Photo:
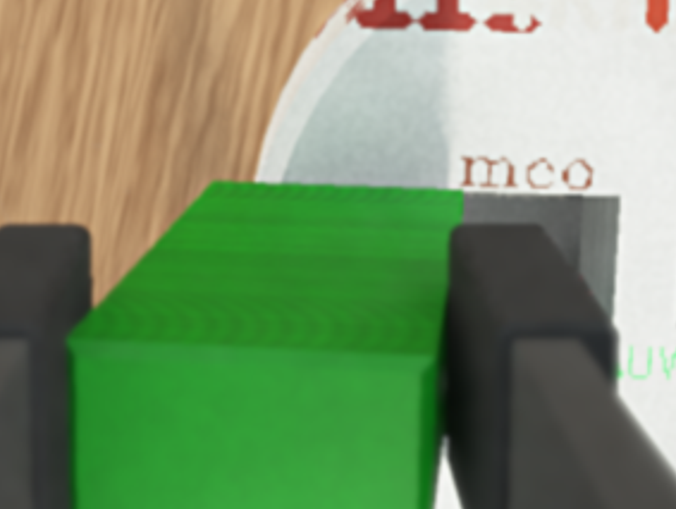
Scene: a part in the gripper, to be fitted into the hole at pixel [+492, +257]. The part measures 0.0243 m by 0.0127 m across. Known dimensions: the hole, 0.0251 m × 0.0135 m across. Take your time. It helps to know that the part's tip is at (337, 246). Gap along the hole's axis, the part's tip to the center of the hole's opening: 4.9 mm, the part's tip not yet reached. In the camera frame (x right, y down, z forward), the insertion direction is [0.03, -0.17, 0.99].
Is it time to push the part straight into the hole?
No. Swing the part's tail end 7° right, pivoting on its tip. Shift the part 15.7 mm right and 2.1 mm down in the image. Then slide it straight in.
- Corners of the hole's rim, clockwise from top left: (369, 188), (621, 195), (613, 326), (365, 319)
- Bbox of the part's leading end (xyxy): [223, 188, 453, 306]
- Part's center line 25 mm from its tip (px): (306, 313)
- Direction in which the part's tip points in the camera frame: [0.14, -0.17, 0.98]
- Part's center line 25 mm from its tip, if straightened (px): (340, 314)
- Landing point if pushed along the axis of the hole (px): (336, 236)
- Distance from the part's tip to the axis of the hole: 15.8 mm
